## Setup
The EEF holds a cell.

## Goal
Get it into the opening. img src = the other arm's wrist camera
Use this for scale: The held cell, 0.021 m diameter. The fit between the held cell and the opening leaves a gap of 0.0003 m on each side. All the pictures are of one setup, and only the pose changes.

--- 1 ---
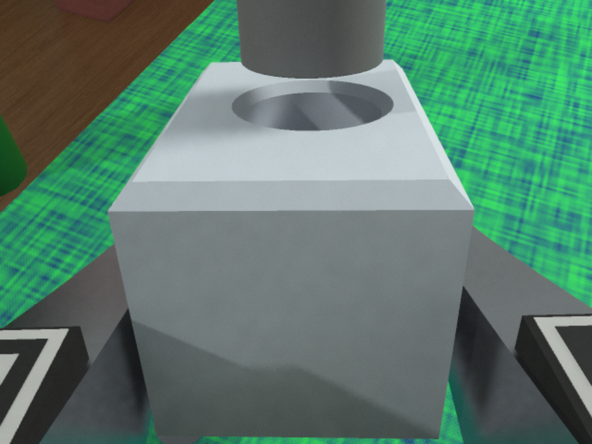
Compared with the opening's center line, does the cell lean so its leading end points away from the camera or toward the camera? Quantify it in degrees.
0 degrees
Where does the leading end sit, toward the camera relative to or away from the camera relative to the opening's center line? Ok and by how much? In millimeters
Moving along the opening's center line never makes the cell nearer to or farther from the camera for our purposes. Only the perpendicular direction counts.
0 mm
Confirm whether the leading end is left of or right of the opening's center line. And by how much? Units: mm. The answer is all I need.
0 mm
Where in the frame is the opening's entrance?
[312, 102]

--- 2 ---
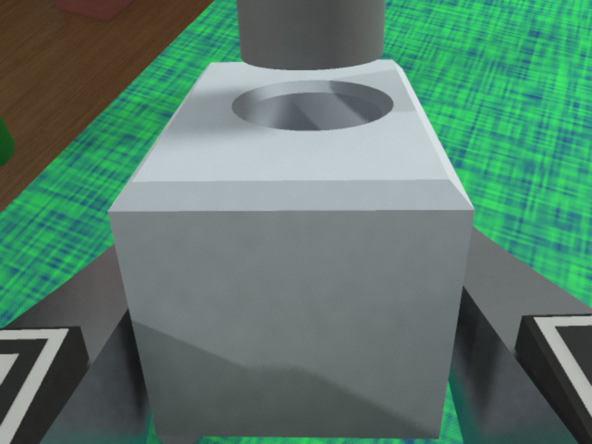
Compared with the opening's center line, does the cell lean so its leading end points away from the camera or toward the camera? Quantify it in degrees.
toward, 3 degrees
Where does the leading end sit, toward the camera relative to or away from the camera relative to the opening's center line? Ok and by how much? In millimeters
0 mm
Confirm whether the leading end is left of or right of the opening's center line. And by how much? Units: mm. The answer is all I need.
0 mm
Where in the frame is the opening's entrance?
[312, 102]

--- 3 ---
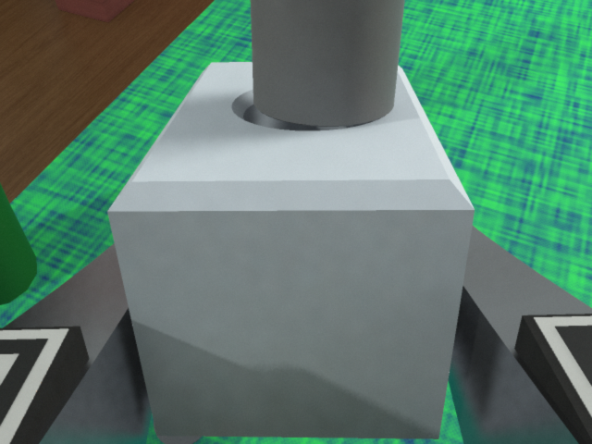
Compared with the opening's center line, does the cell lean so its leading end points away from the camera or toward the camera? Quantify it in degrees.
away, 1 degree
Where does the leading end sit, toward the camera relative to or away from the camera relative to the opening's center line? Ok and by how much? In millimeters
toward, 2 mm
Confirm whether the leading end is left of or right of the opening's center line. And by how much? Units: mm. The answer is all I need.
right, 2 mm
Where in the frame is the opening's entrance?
[312, 102]

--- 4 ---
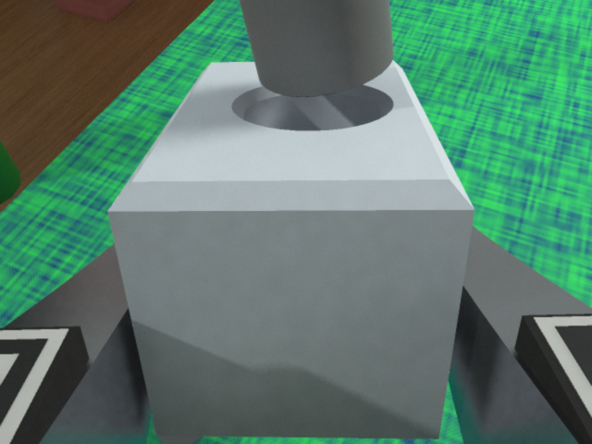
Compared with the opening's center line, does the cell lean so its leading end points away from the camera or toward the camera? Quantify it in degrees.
away, 10 degrees
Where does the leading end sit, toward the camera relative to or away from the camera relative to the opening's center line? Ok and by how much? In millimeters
away, 3 mm
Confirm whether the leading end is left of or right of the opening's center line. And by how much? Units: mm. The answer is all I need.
right, 2 mm
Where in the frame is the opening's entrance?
[312, 102]

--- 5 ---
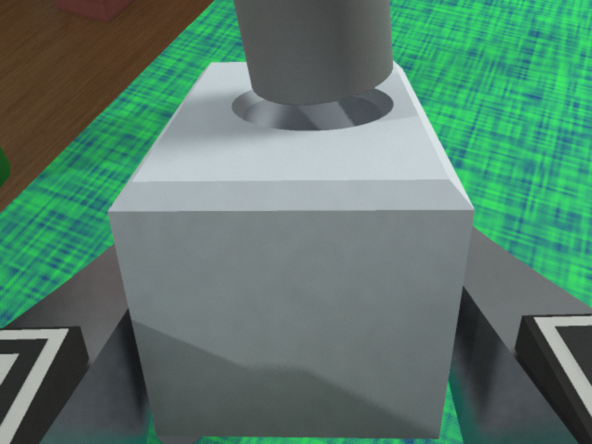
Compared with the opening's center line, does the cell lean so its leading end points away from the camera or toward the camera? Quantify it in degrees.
away, 6 degrees
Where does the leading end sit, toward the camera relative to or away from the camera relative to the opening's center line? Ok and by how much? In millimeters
toward, 1 mm
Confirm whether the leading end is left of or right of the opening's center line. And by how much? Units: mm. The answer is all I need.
right, 1 mm
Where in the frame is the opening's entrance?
[312, 102]
